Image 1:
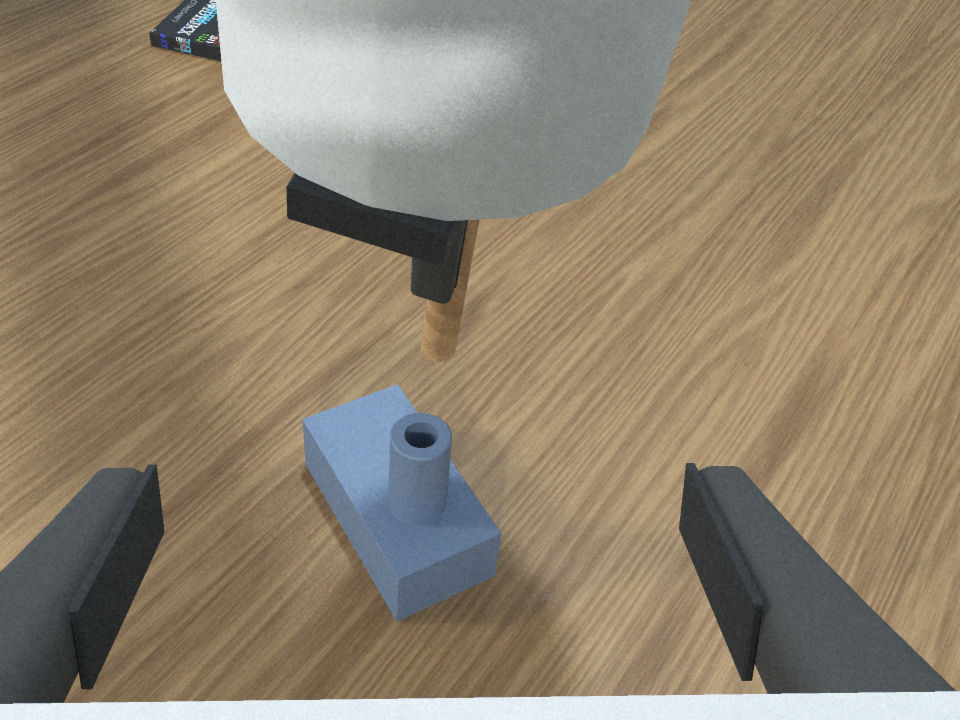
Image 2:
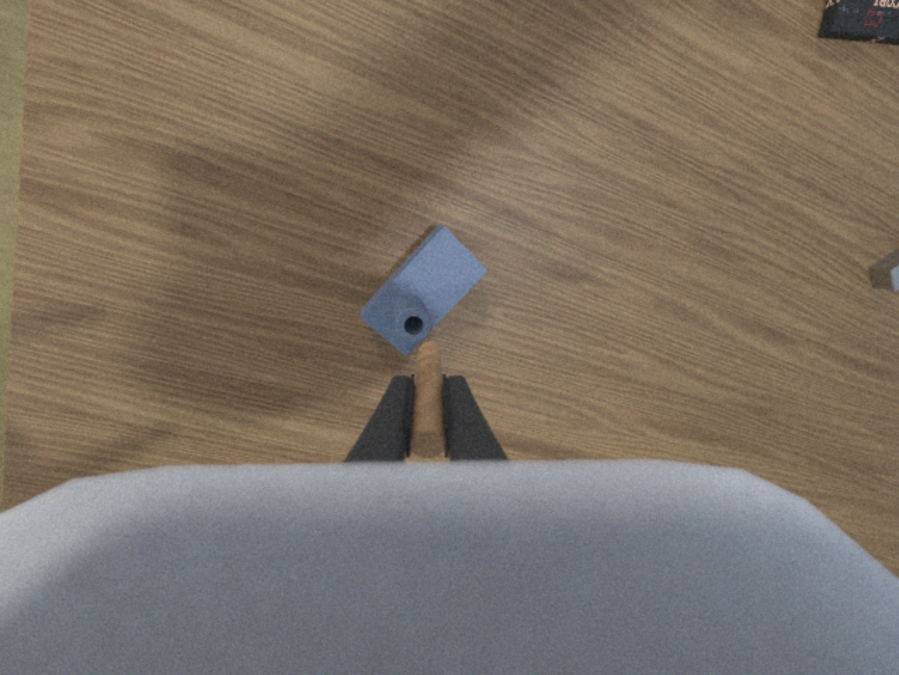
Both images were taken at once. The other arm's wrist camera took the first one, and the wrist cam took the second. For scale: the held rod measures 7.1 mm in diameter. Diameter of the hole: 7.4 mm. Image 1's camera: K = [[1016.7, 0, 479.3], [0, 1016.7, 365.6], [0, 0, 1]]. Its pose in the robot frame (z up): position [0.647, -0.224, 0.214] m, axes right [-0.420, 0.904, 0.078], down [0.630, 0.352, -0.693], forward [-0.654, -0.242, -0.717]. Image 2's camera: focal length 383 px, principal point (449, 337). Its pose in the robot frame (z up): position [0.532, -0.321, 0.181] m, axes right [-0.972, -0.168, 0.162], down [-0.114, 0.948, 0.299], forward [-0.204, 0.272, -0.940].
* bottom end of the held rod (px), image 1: (438, 348)
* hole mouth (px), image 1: (421, 435)
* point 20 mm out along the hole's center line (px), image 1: (424, 372)
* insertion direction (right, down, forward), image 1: [-0.08, 0.69, 0.72]
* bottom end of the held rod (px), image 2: (429, 351)
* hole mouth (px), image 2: (413, 325)
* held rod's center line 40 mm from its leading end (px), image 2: (427, 427)
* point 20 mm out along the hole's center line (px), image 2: (418, 342)
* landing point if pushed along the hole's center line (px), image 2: (422, 329)
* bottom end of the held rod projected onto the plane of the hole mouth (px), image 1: (432, 427)

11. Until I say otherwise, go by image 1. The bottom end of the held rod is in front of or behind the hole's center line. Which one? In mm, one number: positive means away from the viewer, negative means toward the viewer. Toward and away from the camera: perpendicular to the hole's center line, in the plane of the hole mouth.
+2.5

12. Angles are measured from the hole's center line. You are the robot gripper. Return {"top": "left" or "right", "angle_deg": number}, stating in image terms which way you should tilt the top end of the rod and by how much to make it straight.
{"top": "left", "angle_deg": 3}

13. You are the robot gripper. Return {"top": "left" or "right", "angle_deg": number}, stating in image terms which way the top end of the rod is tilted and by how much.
{"top": "right", "angle_deg": 3}

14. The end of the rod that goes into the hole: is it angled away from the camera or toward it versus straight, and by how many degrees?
Away from the camera, 8°

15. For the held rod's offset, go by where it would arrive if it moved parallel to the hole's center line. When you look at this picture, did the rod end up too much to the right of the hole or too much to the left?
right

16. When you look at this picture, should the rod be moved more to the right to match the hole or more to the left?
left

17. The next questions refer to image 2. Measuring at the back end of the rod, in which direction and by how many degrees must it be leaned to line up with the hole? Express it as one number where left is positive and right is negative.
-8°

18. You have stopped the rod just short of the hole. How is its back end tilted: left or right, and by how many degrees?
Left, 8°
